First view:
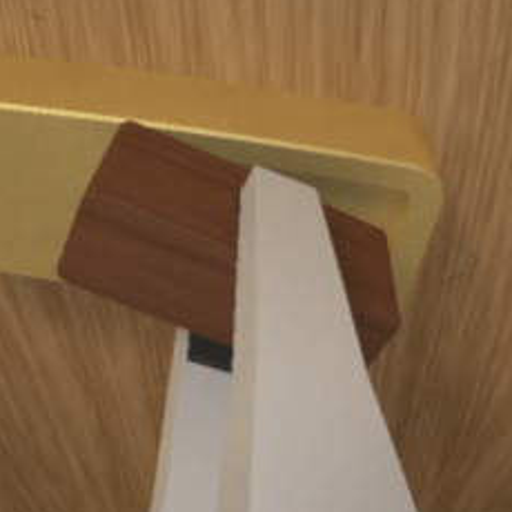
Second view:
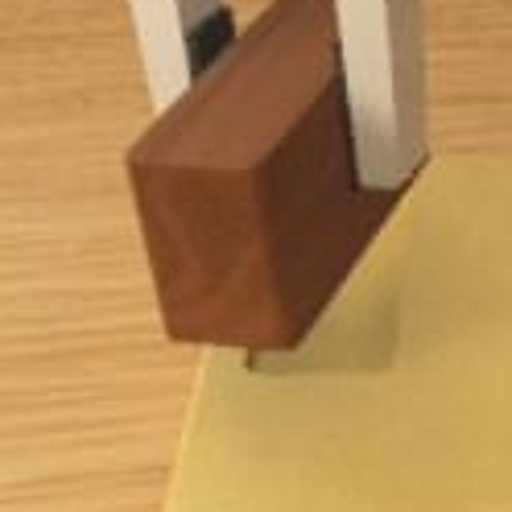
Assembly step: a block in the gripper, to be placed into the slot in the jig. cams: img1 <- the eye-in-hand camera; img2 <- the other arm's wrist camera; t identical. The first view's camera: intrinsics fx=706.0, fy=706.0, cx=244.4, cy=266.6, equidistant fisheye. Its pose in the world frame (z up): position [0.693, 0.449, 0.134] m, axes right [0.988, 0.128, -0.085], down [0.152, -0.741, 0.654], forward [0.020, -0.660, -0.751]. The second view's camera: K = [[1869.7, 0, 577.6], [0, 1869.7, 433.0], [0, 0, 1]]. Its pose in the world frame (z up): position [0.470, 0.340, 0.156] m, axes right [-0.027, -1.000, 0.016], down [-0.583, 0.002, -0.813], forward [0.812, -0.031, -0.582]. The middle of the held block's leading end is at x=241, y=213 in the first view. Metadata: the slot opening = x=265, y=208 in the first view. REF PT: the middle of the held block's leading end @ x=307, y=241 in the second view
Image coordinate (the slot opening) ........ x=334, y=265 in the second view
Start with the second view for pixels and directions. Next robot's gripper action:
Tilt the block's rear end 5.0 deg right, pivoting on its leading end. Roll it 16.7 deg counterclockwise, as seen from its rear end. Shift the block 3 mm right and 4 mm to the far side. Then guide it straight in.
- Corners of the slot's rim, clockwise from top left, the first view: x=129, y=146, x=413, y=191, x=388, y=266, x=127, y=225
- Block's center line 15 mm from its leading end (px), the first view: x=234, y=260
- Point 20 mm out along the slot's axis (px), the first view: x=258, y=276
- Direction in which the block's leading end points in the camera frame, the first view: [0.07, -0.59, 0.81]
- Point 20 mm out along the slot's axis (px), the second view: x=325, y=136
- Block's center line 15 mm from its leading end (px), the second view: x=290, y=142
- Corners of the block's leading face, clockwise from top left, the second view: x=318, y=146, x=435, y=153, x=295, y=354, x=160, y=342
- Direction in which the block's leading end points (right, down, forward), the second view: [0.07, 0.81, 0.58]
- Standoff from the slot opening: 7 mm
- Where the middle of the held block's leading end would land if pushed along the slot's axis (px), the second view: x=311, y=282
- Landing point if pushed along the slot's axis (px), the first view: x=244, y=193
